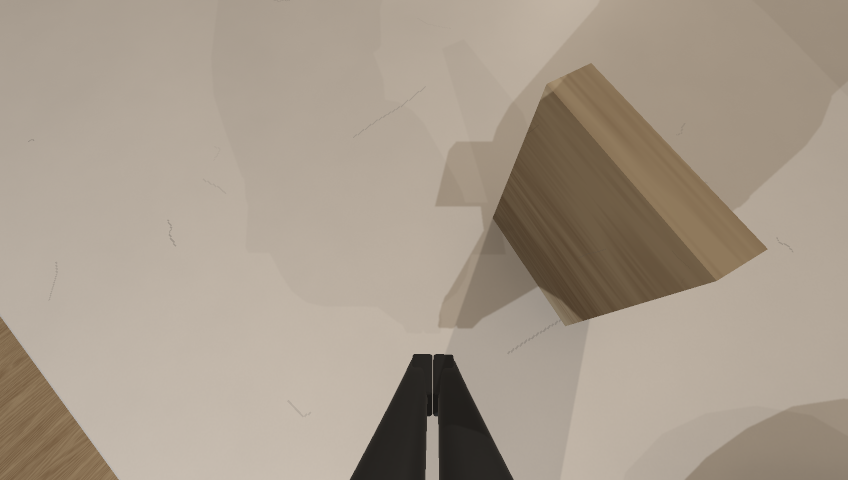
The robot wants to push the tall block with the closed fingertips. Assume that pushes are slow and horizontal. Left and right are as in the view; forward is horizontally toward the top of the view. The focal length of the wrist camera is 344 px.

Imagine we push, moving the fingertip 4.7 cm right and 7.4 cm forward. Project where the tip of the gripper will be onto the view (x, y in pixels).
[544, 177]

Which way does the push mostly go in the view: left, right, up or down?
up

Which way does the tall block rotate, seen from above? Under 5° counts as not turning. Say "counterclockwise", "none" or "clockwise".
clockwise

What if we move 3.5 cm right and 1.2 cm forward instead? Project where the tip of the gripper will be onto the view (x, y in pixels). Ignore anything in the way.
[529, 327]
